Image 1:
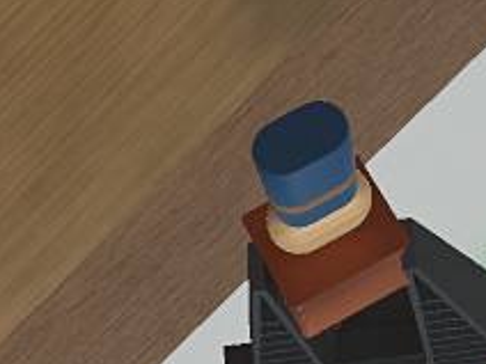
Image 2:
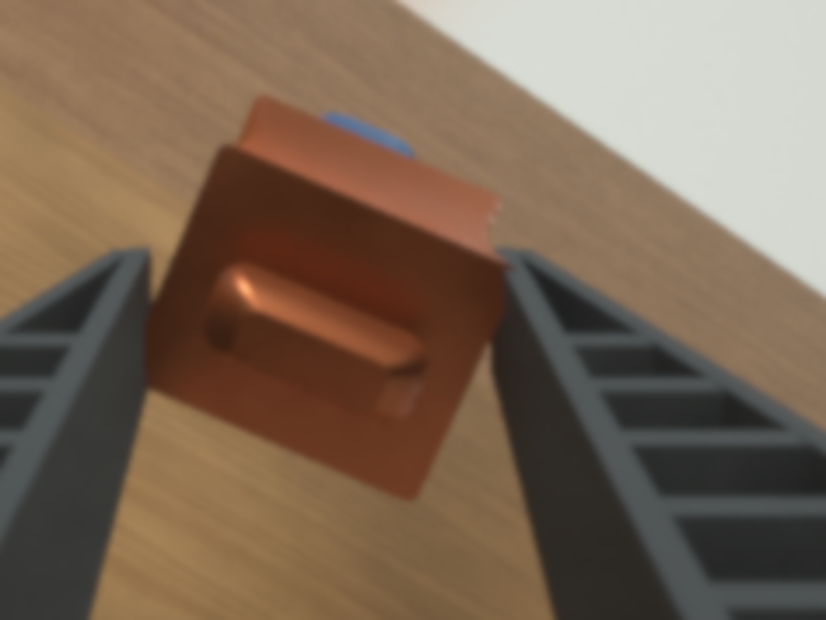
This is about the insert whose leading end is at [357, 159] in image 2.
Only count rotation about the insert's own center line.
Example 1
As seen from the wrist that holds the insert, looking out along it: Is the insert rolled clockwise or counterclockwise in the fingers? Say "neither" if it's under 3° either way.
clockwise
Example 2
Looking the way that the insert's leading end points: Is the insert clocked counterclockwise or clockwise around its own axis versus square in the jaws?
clockwise
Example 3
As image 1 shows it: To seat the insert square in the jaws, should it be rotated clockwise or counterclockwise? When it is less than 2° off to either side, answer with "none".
clockwise
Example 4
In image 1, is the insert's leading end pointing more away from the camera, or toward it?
toward
